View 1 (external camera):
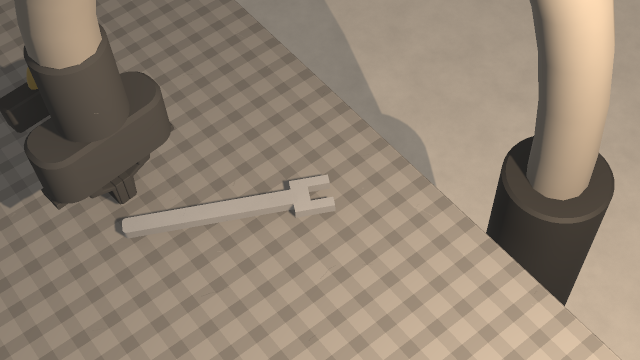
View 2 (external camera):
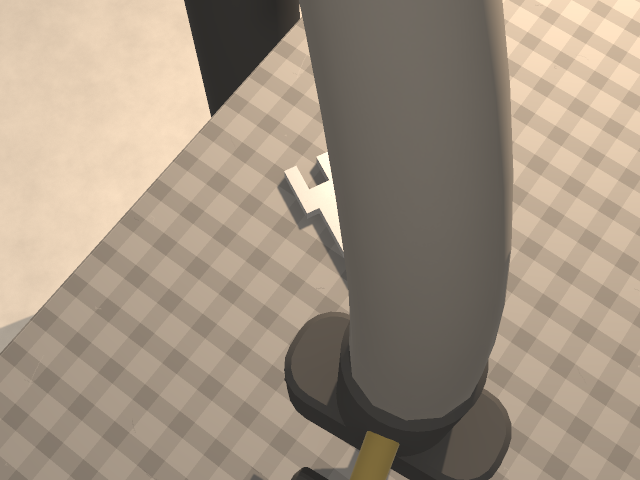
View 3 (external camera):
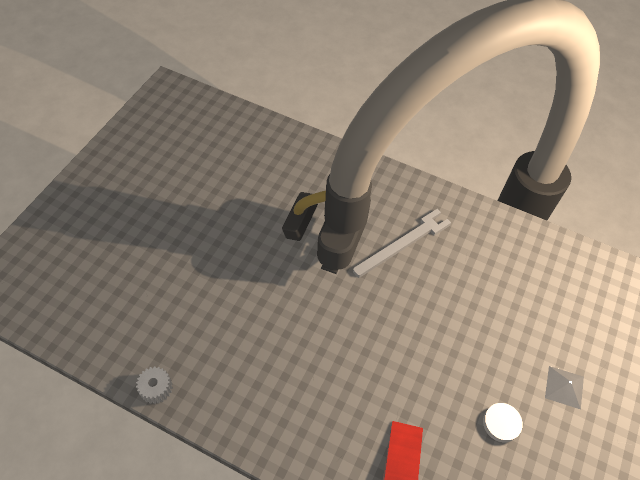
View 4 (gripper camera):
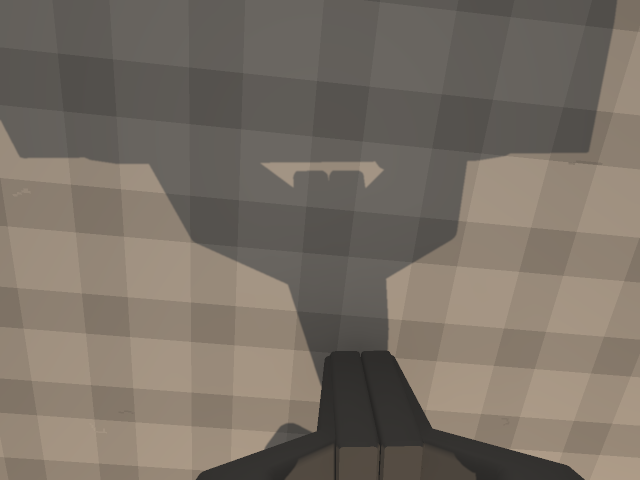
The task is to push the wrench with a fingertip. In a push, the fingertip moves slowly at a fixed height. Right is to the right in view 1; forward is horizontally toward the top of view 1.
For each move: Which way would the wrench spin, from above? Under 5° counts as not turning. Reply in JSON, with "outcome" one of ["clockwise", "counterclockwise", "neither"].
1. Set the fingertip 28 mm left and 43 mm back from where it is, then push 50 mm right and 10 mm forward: {"outcome": "neither"}
